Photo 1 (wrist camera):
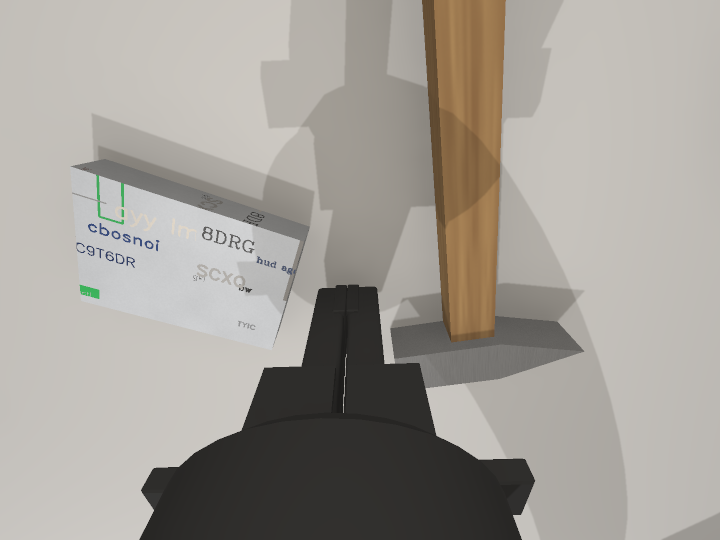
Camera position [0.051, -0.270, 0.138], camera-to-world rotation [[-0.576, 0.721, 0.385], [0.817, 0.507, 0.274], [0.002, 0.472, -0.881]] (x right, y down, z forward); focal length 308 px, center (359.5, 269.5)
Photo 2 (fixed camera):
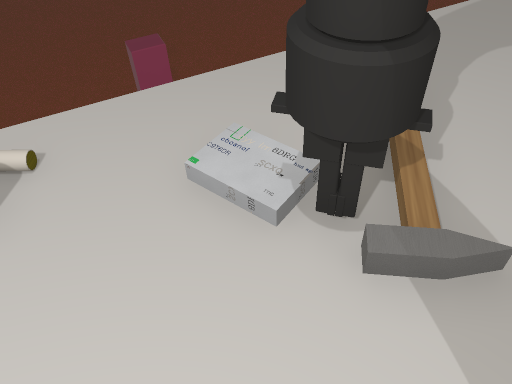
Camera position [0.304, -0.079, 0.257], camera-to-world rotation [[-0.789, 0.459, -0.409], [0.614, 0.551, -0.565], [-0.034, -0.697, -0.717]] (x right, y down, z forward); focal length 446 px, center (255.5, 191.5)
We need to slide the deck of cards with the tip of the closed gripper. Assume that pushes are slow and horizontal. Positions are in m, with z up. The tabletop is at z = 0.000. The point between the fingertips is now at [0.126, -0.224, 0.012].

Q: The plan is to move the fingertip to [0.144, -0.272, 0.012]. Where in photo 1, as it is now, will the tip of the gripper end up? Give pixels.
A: [244, 282]

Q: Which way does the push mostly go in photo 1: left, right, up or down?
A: left

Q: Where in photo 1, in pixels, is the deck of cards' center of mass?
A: [196, 263]

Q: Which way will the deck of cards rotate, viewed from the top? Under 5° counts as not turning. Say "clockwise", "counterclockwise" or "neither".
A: neither

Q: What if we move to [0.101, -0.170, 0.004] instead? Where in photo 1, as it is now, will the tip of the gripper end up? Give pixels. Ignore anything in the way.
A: [459, 312]

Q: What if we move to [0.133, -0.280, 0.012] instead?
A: [239, 257]
